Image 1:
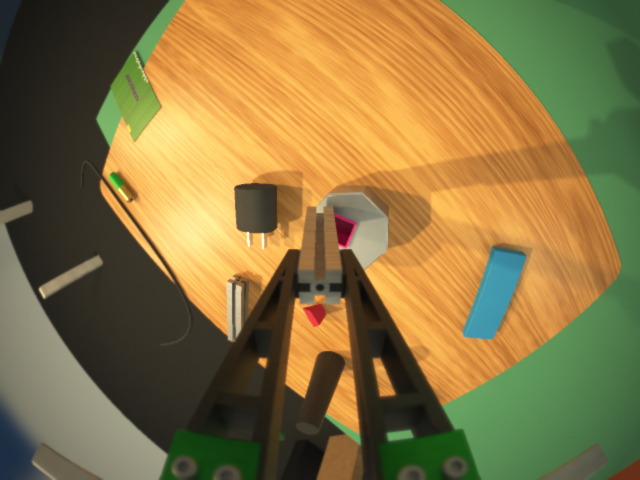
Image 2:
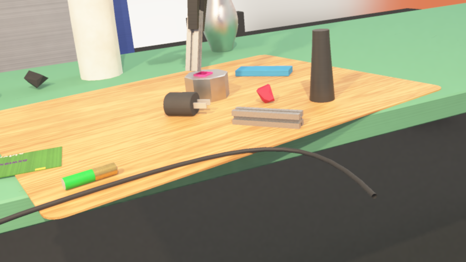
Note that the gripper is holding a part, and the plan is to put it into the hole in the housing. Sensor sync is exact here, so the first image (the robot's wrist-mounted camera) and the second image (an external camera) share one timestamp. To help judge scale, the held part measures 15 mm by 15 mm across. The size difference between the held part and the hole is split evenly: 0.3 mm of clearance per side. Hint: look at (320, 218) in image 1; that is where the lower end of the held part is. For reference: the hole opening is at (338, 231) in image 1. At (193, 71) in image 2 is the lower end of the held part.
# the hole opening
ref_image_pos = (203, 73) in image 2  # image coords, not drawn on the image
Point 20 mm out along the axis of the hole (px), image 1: (331, 242)
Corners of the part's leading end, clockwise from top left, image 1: (307, 206), (332, 206), (332, 230), (307, 230)
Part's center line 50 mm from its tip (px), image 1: (320, 257)
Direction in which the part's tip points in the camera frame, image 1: [0.00, -0.41, 0.91]
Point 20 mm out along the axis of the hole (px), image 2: (201, 57)
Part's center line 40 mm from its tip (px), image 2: (194, 37)
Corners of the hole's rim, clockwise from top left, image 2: (194, 74), (201, 71), (211, 72), (204, 74)
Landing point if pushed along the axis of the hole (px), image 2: (193, 75)
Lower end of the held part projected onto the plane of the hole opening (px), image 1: (322, 216)
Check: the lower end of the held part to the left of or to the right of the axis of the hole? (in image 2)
Left
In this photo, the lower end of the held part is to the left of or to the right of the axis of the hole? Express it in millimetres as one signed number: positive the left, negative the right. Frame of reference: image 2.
12
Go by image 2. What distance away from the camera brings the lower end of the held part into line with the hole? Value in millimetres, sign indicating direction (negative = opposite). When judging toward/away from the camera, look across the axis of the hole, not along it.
7
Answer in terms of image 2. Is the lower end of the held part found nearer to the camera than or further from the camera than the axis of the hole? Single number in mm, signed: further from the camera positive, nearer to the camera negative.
-7
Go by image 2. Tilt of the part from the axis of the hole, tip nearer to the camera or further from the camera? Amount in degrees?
Nearer, 13 degrees
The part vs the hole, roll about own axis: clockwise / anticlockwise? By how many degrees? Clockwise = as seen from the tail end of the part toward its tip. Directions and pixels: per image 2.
Anticlockwise, 18 degrees
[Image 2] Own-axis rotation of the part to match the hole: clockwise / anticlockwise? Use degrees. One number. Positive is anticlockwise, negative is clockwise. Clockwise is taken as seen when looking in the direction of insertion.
-18
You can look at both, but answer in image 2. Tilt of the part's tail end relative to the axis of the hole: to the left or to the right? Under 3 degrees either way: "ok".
Right
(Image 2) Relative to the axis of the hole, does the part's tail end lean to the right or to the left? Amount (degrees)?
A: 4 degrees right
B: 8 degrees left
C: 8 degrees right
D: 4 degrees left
C
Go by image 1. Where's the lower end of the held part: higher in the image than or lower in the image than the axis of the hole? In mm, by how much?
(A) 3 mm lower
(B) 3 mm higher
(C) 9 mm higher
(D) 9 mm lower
C
